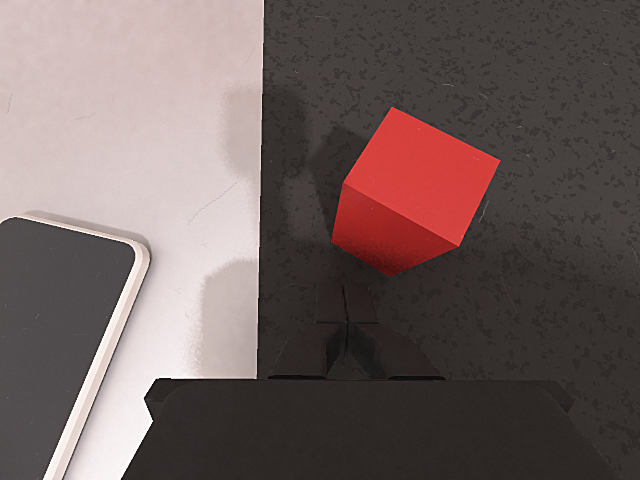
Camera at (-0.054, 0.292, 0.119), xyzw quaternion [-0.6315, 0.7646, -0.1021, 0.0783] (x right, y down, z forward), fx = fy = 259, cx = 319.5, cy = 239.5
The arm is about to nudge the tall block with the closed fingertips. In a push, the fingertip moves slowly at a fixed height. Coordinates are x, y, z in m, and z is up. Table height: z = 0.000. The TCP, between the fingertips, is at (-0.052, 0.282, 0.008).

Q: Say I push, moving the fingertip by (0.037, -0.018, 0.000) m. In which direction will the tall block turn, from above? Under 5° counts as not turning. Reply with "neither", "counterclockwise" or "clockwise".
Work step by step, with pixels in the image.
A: The push goes from (341, 300) to (362, 211).
In the image, it goes mostly up.
The center of mass is at (390, 213). Projected to the push's height, it's at (377, 230).
The push's line passes left of the center of mass.
Pushing up, left of the center of mass, turns it clockwise.
Answer: clockwise

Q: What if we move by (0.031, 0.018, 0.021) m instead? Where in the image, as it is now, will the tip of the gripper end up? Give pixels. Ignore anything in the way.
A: (279, 222)
